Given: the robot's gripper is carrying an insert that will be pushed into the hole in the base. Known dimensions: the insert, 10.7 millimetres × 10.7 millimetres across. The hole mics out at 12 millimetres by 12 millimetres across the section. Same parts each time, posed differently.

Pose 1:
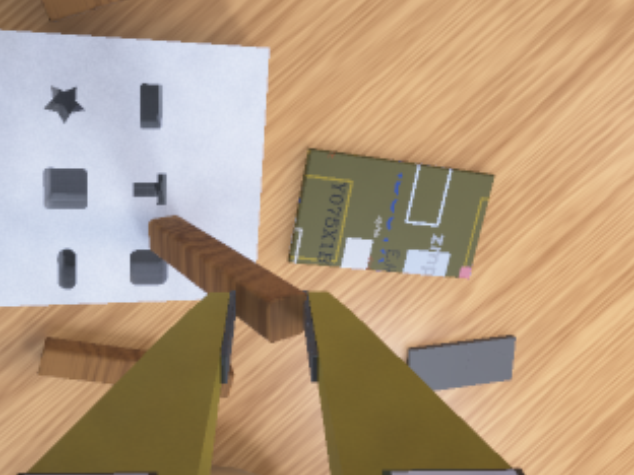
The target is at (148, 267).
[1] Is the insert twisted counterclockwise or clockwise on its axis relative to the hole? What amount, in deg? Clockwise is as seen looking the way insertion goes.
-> 4° counterclockwise

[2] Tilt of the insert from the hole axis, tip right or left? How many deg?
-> 19° left

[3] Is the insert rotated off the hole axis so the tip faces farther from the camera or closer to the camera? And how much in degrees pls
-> 4° closer

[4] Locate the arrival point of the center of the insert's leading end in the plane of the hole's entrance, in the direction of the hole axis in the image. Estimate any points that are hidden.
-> (163, 230)

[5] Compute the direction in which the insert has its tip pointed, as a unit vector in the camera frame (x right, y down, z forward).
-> [-0.55, -0.24, 0.80]

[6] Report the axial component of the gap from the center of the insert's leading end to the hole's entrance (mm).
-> 2.2

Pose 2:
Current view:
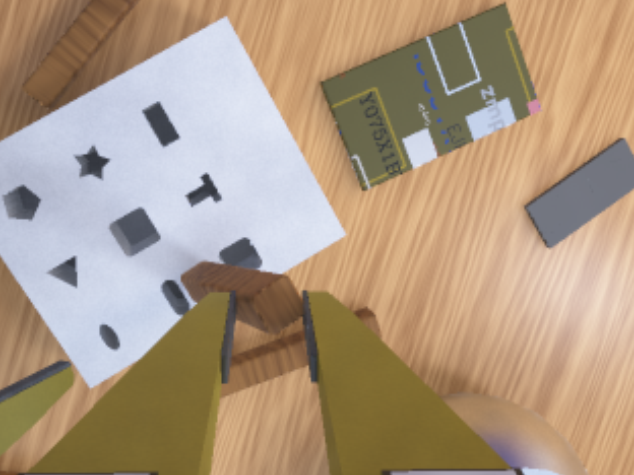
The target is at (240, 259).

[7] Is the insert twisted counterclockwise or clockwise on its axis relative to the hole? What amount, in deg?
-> 0°

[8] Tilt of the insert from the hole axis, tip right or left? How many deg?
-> 12° left

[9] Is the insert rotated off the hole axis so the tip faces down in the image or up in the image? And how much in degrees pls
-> 9° down

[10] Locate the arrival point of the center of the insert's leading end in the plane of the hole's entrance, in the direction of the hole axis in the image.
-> (199, 278)

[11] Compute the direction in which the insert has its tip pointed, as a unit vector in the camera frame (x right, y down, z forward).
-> [-0.37, 0.04, 0.93]

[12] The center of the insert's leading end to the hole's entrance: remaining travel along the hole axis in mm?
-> Can't tell exactly from nearly end-on: roughly 0 to 18 mm. A look from the side would help.

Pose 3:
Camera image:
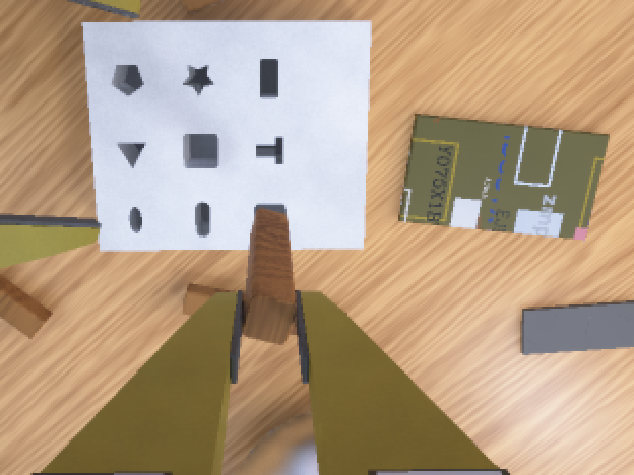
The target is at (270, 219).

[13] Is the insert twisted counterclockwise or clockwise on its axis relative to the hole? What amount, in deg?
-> 15° clockwise

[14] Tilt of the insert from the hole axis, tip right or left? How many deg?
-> 0°

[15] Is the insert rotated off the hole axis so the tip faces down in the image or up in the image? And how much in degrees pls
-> 2° up

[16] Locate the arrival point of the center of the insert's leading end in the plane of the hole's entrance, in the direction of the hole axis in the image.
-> (268, 207)

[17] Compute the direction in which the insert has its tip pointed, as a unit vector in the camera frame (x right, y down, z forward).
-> [-0.01, -0.27, 0.96]

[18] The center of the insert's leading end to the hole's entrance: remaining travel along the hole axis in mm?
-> Can't tell exactly at this size: roughly 18 to 42 mm. A closer look would settle it.

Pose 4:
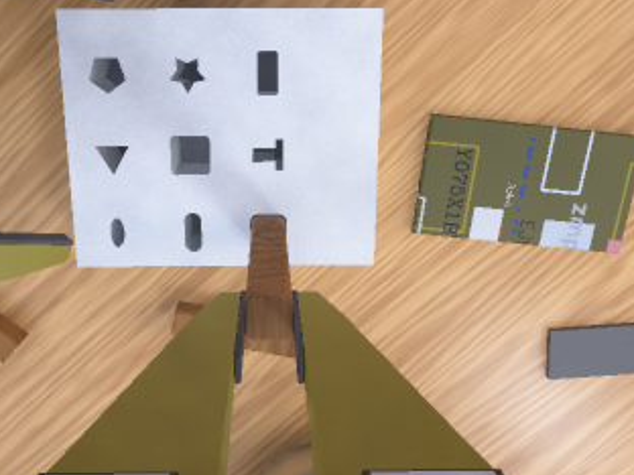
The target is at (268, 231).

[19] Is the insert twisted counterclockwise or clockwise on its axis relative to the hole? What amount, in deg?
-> 0°

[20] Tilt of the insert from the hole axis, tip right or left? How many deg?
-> 0°

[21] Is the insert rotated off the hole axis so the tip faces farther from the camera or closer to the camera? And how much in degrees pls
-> 0°

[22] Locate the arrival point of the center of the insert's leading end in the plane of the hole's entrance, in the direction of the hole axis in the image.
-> (268, 231)

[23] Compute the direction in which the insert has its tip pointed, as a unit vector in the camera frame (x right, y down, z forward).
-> [-0.01, -0.24, 0.97]

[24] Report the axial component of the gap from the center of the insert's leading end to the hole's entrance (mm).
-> 0.1

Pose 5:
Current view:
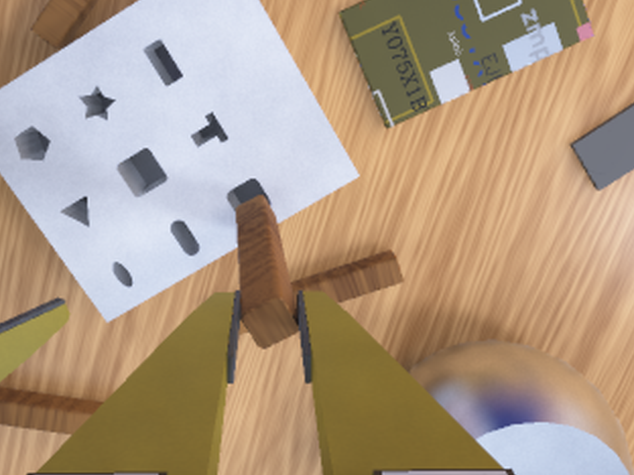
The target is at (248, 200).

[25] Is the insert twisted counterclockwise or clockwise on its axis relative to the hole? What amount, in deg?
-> 2° clockwise

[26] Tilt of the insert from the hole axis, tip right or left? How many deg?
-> 3° left

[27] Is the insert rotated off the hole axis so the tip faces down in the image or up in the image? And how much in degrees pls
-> 7° up

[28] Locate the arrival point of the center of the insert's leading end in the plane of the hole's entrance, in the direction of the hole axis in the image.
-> (255, 212)

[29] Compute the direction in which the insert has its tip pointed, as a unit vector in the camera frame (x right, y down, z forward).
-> [-0.08, -0.34, 0.94]

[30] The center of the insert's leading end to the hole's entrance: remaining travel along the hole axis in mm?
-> Can't tell exactly from nearly end-on: roughly 0 to 17 mm. A look from the side would help.

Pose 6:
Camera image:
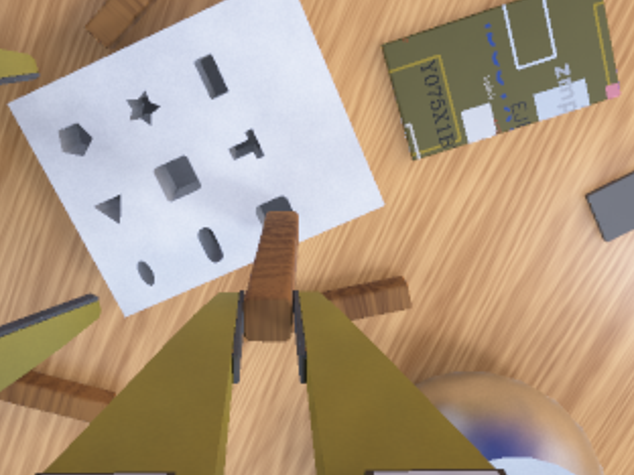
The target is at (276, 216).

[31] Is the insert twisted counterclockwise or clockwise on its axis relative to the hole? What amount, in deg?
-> 23° clockwise

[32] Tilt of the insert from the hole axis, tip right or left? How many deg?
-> 4° right

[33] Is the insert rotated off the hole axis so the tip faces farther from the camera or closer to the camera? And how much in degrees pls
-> 1° closer

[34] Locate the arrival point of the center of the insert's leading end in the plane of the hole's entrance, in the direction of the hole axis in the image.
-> (281, 219)

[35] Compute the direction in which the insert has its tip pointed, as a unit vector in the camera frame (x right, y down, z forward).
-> [0.06, -0.27, 0.96]

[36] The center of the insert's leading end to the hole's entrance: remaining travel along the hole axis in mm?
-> Can't tell exactly at this size: roughly 1 to 23 mm. A closer look would settle it.

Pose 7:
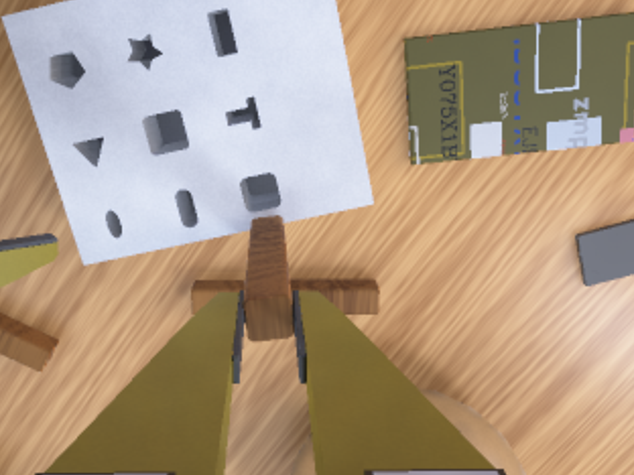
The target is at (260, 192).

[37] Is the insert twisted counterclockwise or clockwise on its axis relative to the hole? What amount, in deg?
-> 6° clockwise

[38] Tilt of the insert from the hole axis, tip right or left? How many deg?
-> 1° left

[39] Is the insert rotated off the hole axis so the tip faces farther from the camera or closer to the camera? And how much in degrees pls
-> 2° farther

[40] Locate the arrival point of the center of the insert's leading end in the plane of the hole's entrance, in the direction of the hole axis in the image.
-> (268, 231)

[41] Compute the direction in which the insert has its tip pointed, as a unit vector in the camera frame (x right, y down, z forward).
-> [-0.01, -0.24, 0.97]

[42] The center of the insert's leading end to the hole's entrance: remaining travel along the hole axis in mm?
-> Can't tell exactly from nearly end-on: roughly 0 to 15 mm. A look from the side would help.

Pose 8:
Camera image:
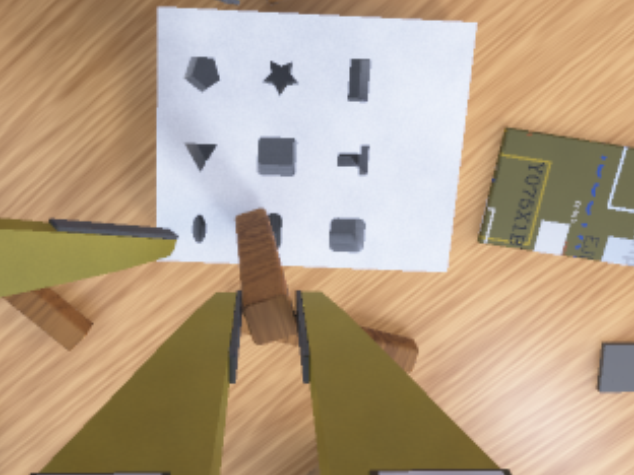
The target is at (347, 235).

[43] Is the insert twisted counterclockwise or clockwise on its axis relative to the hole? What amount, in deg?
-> 19° counterclockwise

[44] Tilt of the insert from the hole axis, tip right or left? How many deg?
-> 4° left

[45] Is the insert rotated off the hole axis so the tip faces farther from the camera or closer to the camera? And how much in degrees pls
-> 3° closer

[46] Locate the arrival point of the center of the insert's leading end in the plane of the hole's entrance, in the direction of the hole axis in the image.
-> (254, 222)

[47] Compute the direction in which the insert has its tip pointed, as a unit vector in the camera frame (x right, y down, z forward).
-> [-0.09, -0.27, 0.96]

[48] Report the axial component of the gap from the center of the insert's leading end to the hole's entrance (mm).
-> 3.7
